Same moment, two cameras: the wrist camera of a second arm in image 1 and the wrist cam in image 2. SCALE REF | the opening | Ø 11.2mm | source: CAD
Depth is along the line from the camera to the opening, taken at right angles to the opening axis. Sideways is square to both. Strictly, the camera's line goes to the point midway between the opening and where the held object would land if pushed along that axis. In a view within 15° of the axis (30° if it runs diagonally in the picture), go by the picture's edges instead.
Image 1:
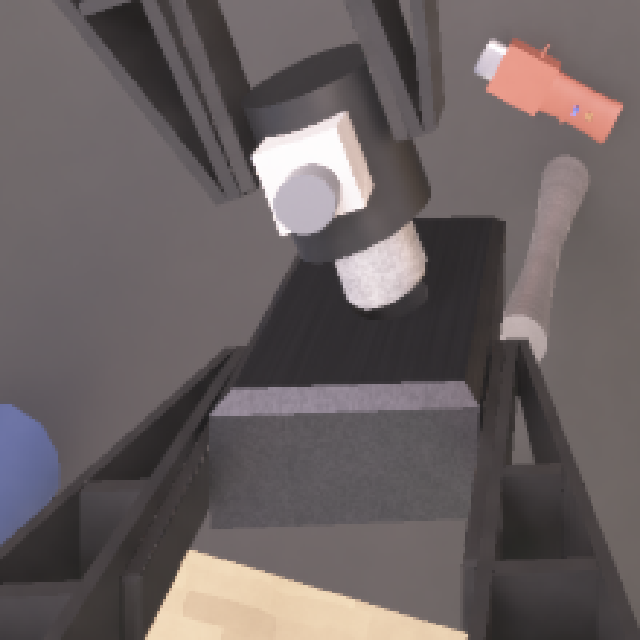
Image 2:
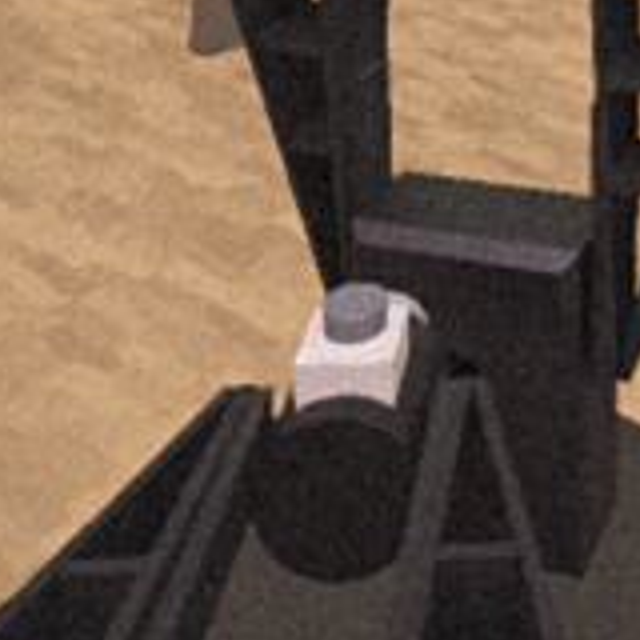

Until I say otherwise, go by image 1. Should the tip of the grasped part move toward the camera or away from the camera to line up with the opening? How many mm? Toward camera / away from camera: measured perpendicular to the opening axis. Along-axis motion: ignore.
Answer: Away, 14.8 mm

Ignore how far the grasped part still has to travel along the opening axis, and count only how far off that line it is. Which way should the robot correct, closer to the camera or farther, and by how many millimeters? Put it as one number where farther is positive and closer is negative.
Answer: +14.8 mm

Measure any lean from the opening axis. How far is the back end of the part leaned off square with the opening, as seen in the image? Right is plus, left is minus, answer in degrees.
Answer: -19°

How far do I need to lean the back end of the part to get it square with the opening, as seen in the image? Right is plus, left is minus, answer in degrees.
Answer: 19°
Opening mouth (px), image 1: (389, 296)
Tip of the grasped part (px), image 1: (389, 284)
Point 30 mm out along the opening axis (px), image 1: (389, 99)
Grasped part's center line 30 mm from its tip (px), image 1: (313, 76)
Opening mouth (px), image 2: (448, 390)
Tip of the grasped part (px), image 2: (388, 328)
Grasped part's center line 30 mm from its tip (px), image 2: (338, 497)
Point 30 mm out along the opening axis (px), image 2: (329, 554)
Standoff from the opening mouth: 10.7 mm
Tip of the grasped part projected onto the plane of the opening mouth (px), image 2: (427, 283)
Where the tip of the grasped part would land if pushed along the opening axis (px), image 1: (389, 361)

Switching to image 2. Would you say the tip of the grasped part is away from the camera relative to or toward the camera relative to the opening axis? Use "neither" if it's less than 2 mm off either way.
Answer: Toward

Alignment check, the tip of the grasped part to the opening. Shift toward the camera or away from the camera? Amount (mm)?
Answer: Away, 10.0 mm
